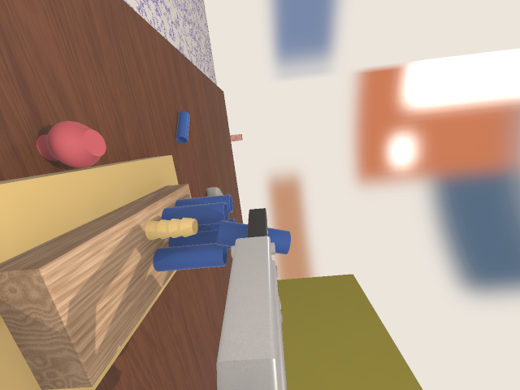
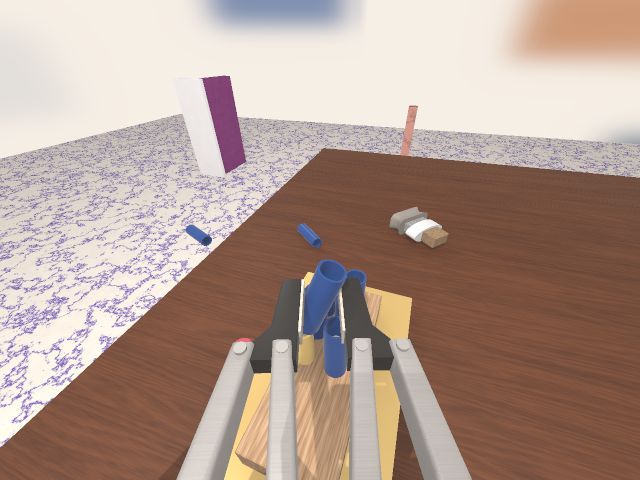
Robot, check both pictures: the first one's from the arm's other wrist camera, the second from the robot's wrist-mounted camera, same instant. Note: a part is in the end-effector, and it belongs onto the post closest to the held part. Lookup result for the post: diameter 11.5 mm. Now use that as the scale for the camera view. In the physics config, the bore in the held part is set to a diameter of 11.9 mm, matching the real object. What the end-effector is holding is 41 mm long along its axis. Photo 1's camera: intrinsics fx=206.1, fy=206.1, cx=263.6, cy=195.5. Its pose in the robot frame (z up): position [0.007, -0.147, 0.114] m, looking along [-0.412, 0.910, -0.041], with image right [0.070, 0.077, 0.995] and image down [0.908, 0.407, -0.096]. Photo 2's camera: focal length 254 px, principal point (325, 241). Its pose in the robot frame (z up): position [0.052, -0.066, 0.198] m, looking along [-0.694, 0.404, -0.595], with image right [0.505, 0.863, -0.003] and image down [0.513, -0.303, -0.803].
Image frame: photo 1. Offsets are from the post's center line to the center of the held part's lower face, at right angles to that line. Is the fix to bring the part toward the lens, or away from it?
Away from the lens, 1.1 mm.
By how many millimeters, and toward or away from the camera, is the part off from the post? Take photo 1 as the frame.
1.1 mm toward the camera.
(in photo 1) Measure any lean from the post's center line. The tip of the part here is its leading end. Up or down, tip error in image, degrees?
Up 14°
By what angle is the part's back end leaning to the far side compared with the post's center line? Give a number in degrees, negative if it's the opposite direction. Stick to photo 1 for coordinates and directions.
13
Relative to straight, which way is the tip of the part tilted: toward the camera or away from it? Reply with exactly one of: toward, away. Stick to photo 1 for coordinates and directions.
toward
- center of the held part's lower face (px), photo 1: (218, 232)
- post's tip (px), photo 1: (195, 226)
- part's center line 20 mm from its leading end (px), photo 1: (252, 237)
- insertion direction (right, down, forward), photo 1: [-0.99, 0.10, 0.04]
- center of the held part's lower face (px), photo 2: (306, 323)
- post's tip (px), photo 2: (303, 332)
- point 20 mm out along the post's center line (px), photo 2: (301, 310)
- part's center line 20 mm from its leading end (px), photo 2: (318, 300)
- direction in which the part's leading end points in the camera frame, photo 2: [-0.32, 0.76, 0.57]
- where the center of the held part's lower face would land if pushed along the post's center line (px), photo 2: (308, 338)
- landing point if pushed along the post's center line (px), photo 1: (194, 234)
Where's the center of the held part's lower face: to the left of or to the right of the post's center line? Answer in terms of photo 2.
right
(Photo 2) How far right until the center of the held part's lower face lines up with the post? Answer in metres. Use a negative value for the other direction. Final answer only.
-0.0021
